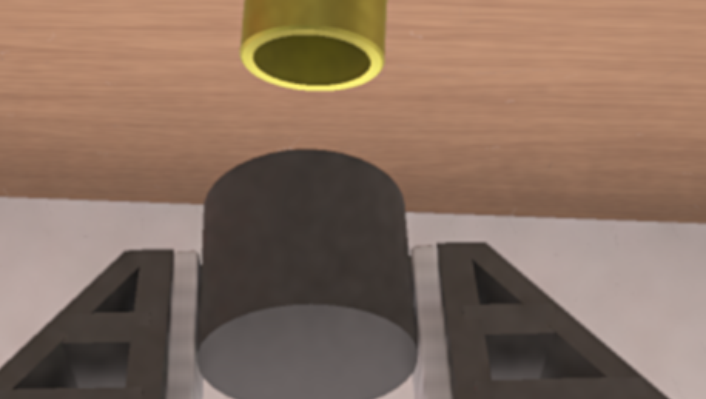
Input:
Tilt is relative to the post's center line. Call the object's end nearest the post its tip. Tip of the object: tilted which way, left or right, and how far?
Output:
4° to the left
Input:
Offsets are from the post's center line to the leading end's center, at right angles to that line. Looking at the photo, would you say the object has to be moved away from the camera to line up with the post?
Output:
No
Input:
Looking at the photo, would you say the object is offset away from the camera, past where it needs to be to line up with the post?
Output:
Yes
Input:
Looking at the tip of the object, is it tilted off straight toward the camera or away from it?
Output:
Away
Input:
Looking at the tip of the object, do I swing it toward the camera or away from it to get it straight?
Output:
Toward
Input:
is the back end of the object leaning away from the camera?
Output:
no
